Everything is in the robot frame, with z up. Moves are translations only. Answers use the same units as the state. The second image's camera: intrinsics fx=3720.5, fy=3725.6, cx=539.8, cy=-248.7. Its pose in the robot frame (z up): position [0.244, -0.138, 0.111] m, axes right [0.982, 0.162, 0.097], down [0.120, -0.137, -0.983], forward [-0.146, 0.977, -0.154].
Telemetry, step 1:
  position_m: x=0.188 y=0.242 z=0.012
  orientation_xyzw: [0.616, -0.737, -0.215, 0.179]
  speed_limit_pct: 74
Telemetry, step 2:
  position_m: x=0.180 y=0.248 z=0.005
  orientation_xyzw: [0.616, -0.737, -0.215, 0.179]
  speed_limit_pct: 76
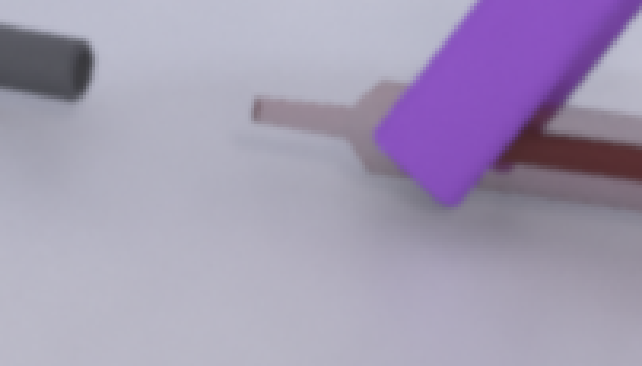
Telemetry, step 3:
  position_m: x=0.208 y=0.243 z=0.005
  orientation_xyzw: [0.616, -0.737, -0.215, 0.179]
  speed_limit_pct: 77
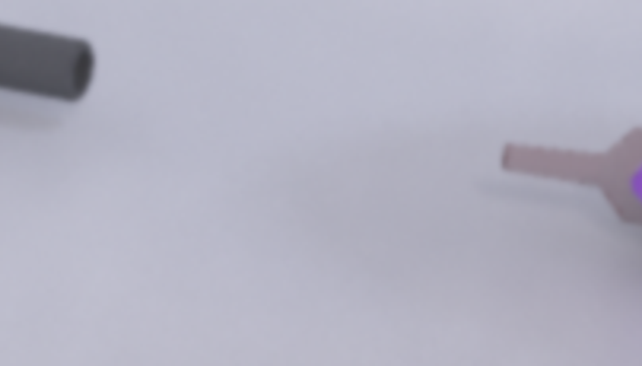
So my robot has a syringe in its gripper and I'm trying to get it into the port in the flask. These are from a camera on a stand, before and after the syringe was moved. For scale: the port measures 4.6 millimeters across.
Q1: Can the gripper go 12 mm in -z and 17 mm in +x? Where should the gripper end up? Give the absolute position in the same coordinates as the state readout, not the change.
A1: x=0.225 y=0.243 z=-0.007

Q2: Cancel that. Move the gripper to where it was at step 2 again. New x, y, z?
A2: x=0.180 y=0.248 z=0.005
